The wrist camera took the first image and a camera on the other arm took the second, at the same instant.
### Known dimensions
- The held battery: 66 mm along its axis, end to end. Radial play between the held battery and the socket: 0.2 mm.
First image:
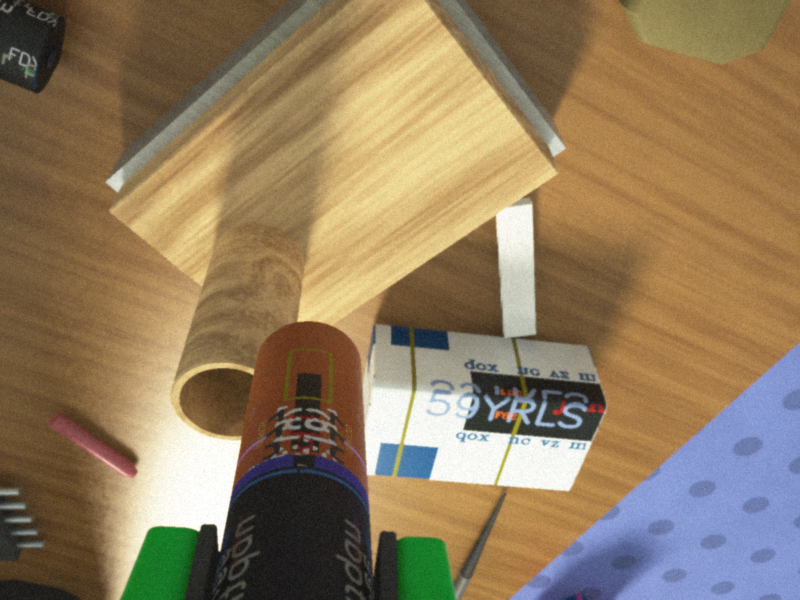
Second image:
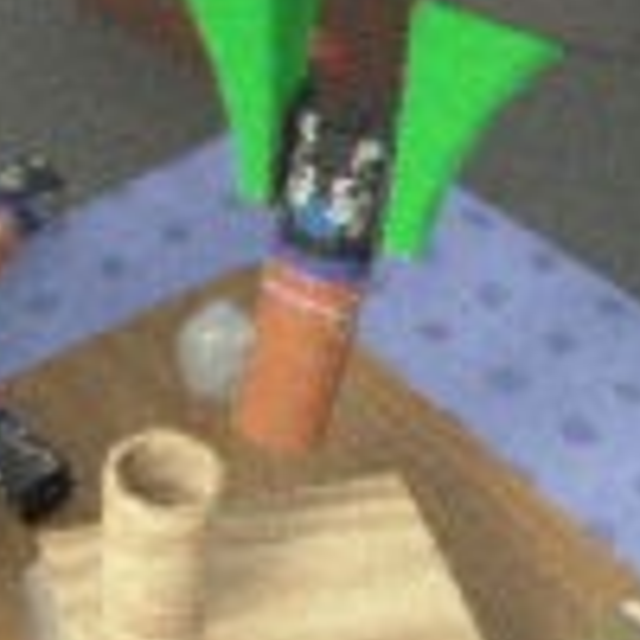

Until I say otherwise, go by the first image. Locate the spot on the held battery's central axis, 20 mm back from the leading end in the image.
[304, 434]
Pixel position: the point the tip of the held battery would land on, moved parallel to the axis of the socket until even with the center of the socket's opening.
[311, 342]
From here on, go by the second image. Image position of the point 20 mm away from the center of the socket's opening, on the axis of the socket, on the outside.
[169, 394]
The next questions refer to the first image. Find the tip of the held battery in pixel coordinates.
[309, 366]
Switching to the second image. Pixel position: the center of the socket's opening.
[164, 471]
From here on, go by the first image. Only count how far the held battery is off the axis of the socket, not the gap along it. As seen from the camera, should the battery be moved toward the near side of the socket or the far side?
far
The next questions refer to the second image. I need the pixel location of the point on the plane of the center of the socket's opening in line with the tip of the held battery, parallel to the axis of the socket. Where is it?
[275, 448]
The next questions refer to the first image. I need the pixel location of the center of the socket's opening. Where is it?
[228, 403]
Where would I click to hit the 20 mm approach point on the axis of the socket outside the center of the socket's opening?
[210, 487]
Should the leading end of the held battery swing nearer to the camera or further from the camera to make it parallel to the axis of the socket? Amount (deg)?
nearer, 12.3°
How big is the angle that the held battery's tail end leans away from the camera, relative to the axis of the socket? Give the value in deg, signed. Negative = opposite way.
-12.3
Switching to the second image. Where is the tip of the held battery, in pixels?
[278, 425]
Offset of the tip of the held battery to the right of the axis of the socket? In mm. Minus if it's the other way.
21
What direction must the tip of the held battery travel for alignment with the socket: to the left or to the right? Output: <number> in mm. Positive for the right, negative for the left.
-21
